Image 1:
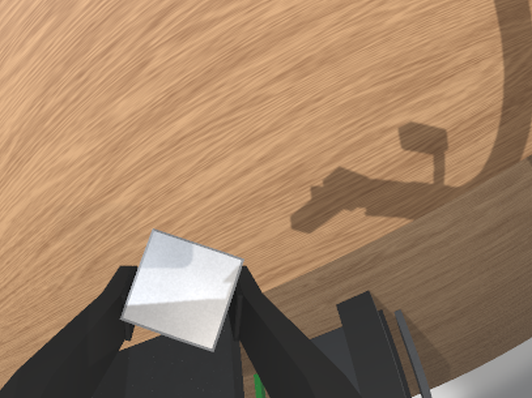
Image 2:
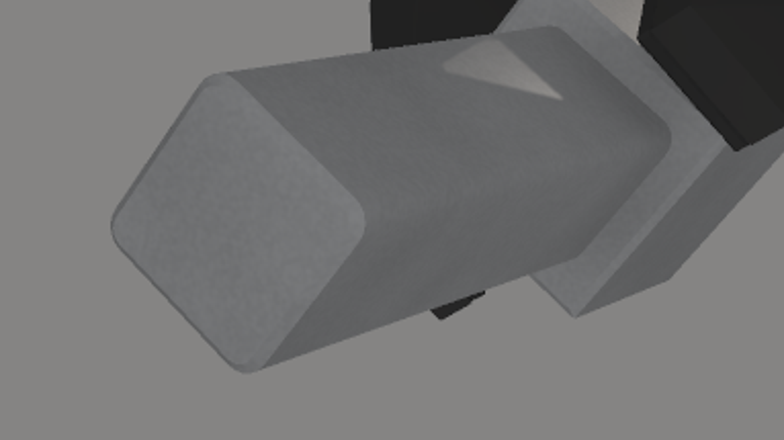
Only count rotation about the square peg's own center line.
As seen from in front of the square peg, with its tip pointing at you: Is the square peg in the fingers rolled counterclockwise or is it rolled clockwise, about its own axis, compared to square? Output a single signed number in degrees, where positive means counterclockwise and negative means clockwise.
18.9

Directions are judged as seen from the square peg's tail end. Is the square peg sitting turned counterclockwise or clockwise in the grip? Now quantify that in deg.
18.9 deg clockwise

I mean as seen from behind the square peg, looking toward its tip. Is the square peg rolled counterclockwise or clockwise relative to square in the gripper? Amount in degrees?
18.9 deg clockwise
